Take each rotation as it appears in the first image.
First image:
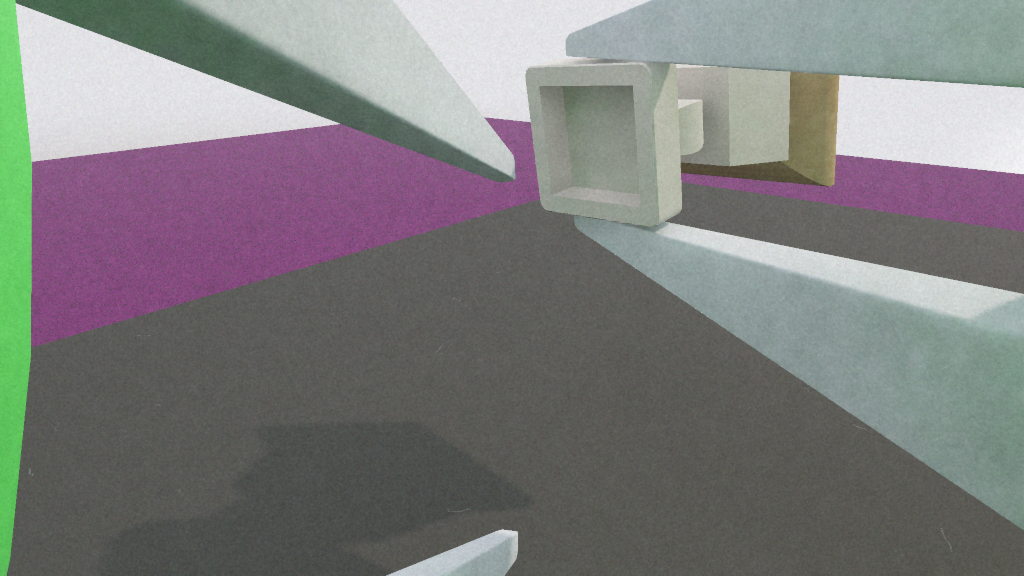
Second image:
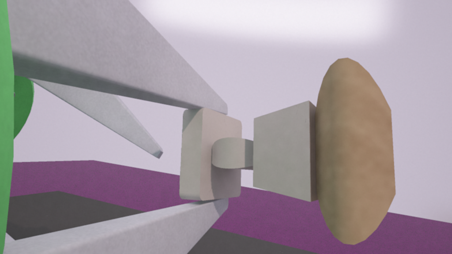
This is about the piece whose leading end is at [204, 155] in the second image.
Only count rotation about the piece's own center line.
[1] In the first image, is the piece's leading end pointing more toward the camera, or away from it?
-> Toward

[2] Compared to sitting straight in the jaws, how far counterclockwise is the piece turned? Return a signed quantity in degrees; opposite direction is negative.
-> 4.0

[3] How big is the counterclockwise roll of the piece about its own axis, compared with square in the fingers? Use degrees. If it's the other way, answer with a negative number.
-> 4.0

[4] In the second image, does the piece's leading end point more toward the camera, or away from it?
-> Away
